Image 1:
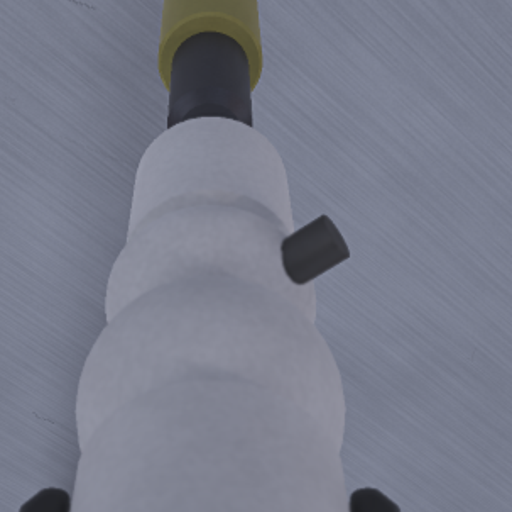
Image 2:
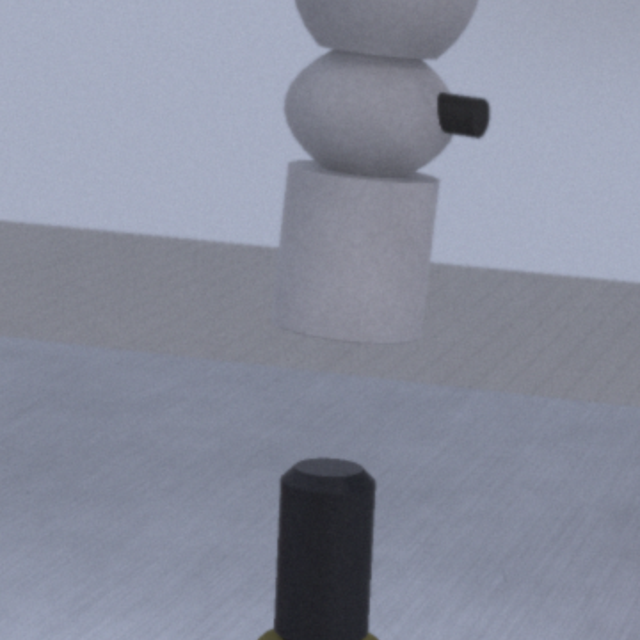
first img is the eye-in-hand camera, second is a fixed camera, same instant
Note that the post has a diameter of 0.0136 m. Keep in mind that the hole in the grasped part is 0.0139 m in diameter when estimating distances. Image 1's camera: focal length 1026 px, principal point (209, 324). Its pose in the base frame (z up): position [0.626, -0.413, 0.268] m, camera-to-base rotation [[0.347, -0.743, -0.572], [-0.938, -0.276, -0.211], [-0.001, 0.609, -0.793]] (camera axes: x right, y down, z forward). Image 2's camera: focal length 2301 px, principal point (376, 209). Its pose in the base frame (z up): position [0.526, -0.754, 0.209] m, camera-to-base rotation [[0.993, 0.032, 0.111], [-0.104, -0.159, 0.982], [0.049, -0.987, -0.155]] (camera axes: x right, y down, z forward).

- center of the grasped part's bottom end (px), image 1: (211, 188)
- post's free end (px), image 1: (210, 132)
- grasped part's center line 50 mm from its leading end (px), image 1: (210, 409)
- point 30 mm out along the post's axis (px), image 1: (209, 236)
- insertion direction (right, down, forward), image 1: [0.00, -0.61, 0.79]
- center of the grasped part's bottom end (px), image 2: (346, 329)
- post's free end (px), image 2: (328, 467)
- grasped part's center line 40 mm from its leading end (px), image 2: (378, 46)
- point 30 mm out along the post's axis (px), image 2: (338, 259)
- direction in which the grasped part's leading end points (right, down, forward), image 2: [-0.11, 0.99, 0.12]
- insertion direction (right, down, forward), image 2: [-0.05, 0.99, 0.15]
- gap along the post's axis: 0.0200 m
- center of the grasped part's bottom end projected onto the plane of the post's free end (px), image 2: (339, 466)
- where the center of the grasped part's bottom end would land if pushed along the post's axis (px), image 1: (211, 123)
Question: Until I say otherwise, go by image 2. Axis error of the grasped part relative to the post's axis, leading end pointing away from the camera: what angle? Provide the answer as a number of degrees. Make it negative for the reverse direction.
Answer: -2
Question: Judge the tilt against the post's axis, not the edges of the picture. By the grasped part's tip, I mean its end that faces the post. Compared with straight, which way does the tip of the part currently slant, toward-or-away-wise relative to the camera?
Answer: Toward the camera
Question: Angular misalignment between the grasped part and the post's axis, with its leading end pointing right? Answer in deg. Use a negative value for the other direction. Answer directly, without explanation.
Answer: -4
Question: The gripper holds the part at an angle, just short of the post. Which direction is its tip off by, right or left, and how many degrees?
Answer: Left, 4 degrees
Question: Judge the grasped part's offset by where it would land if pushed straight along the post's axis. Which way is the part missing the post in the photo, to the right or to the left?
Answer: It's missing it to the right.
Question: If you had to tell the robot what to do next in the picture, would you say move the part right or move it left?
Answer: I'd say move it left.
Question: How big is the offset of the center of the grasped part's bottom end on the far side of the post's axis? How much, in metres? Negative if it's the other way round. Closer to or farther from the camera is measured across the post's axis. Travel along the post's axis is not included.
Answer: 0.0005
